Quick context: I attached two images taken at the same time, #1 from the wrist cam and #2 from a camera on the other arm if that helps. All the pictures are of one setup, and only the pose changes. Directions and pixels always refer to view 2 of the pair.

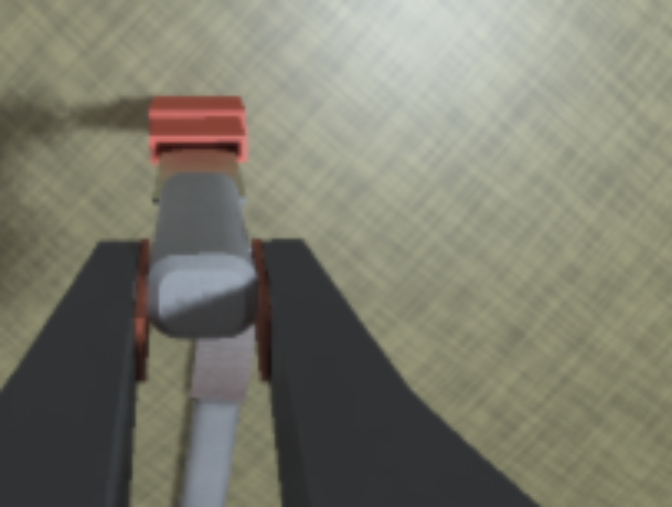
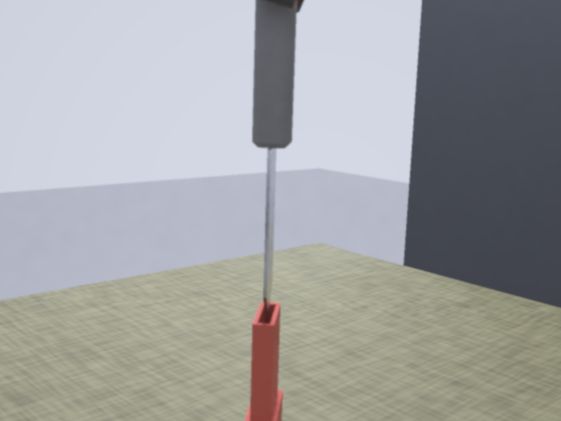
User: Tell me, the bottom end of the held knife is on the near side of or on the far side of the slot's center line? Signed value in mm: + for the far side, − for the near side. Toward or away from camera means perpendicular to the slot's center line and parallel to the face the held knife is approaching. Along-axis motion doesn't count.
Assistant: 0.0

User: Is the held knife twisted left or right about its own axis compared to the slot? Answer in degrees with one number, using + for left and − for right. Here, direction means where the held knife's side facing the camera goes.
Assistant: 0

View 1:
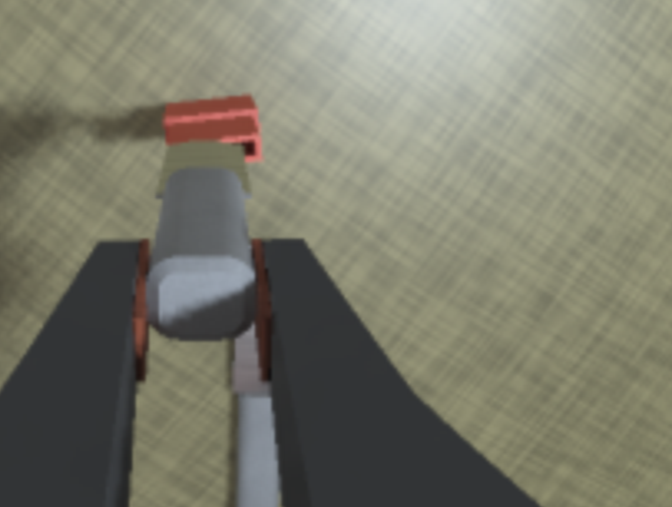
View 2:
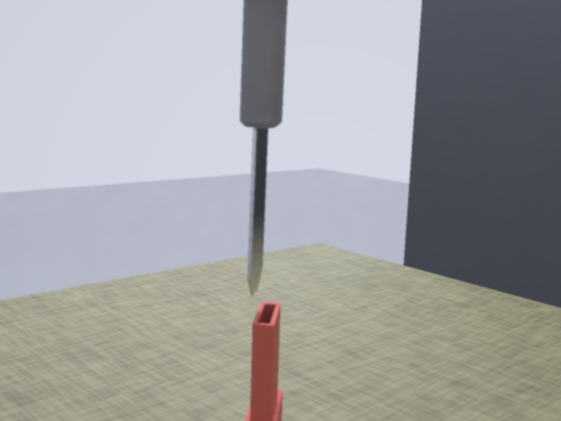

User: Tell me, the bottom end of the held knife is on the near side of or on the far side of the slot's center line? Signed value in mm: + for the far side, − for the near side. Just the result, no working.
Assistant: -1.7

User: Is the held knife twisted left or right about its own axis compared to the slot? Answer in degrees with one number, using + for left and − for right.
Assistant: 6
